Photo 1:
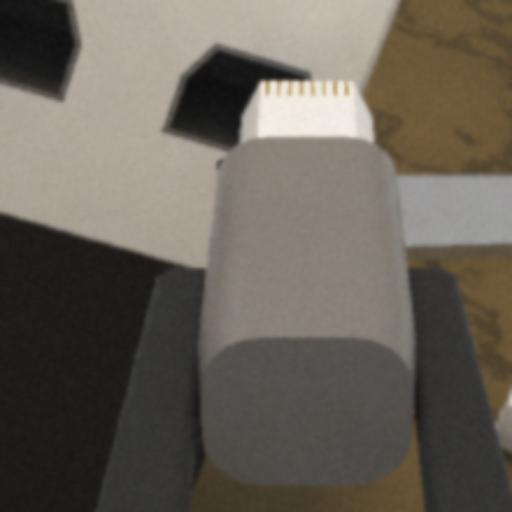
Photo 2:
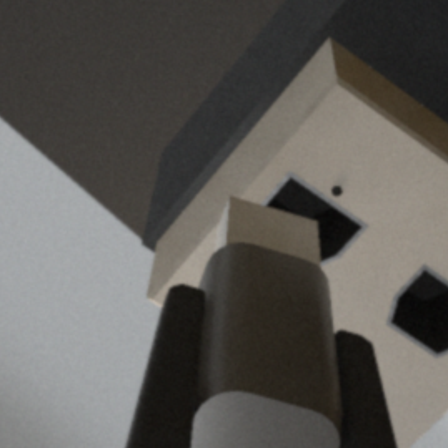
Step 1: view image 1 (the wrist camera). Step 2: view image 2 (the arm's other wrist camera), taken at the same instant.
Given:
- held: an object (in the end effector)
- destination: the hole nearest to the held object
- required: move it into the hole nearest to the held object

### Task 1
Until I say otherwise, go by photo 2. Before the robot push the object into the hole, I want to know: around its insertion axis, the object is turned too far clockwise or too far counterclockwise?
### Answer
Too far counterclockwise

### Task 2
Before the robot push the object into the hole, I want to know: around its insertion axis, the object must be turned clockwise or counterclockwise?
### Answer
Clockwise

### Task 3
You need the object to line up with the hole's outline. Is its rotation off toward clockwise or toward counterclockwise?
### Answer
It's off toward counterclockwise.

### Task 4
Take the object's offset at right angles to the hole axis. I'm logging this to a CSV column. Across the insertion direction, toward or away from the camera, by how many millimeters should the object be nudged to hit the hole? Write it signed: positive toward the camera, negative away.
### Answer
-1.9

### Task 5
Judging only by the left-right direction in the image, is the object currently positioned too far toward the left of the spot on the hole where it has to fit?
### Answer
Yes
